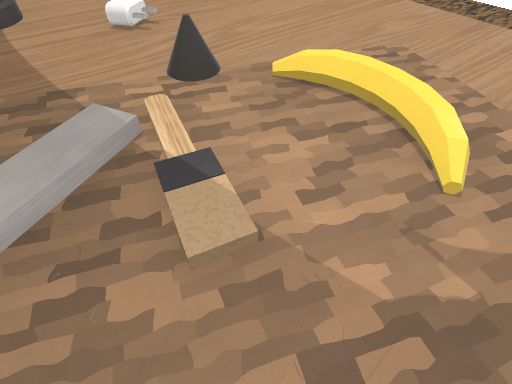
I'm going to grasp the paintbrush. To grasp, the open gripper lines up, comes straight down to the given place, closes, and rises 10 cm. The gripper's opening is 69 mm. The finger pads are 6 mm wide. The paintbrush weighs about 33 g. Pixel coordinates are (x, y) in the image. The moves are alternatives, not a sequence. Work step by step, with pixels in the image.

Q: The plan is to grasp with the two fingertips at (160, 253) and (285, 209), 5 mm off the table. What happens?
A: Way in: clear.
The fingers overlap it by 7 mm from their tips.
Width at the pads: 35 mm
Once gripped, the pads press on it head-on.
Weight: about 33 g
Center of mass: (186, 167), 54 mm horizontally from the middle of where it's gripped
The pads can hold that.
Answer: It's held firmly, and lifts cleanly.

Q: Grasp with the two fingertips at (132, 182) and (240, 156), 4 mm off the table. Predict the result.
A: Way in: clear.
The fingers overlap it by 9 mm from their tips.
Width at the pads: 35 mm
Once gripped, the pads press on it head-on.
Weight: about 33 g
Center of mass: (186, 167), 1 mm horizontally from the middle of where it's gripped
The pads can hold that.
Answer: It's held firmly, and lifts cleanly.
